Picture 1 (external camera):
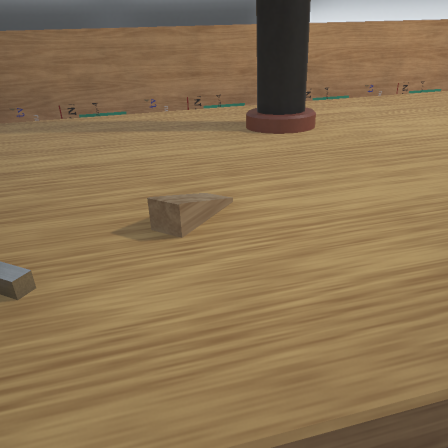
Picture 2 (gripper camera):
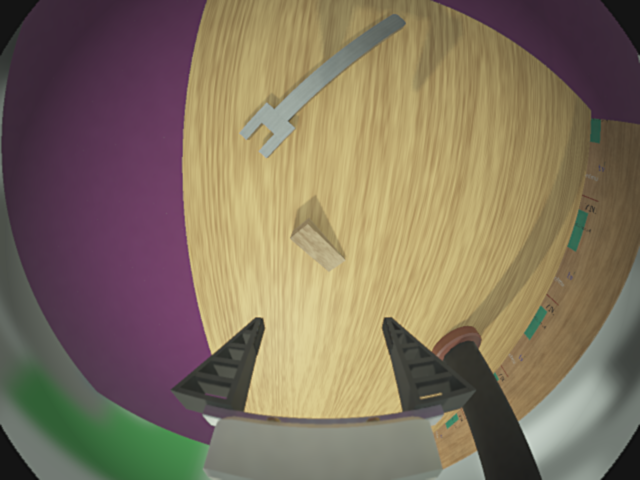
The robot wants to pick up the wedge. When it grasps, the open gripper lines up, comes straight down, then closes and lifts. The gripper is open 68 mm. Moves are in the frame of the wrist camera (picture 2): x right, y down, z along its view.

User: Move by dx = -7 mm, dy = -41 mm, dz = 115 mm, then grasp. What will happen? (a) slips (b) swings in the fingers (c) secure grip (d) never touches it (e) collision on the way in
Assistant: c

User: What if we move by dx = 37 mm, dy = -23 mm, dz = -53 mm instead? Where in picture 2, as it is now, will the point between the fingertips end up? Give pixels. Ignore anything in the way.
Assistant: (432, 312)

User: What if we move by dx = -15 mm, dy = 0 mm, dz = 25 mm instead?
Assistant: (300, 311)

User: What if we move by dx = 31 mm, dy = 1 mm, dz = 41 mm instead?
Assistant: (364, 304)

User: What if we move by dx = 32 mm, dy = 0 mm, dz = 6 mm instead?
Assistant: (376, 319)
